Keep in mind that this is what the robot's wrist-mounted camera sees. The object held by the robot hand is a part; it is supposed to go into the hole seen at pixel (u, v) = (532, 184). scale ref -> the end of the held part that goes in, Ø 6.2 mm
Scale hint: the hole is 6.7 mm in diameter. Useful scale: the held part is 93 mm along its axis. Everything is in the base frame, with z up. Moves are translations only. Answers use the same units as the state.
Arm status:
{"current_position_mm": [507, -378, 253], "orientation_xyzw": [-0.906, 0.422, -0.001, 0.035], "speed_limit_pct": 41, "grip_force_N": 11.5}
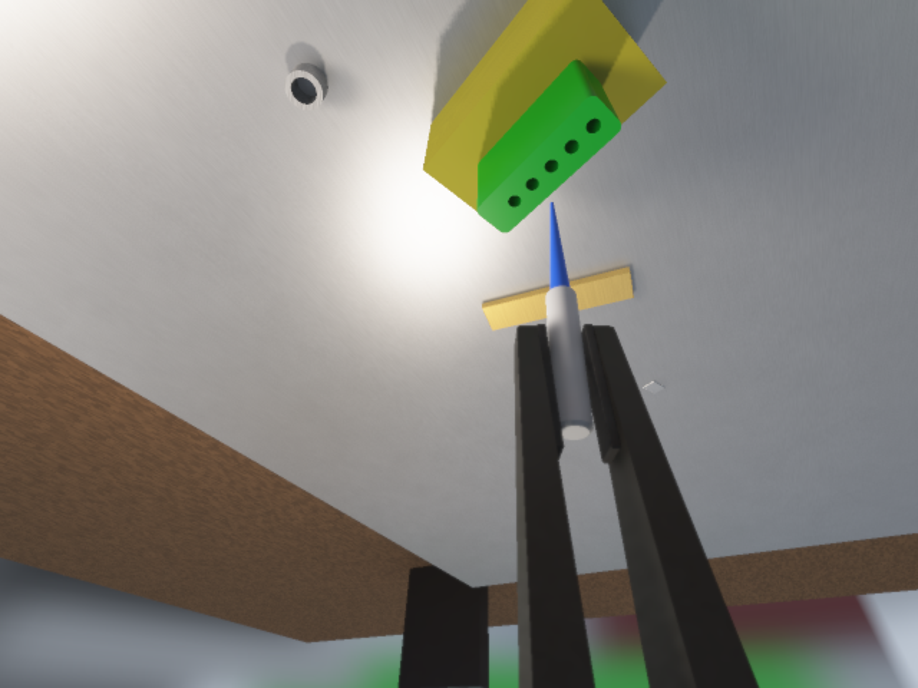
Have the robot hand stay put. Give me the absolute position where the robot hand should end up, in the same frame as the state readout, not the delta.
[507, -378, 253]
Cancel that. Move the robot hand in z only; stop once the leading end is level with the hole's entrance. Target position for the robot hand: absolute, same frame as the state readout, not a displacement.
[507, -378, 194]
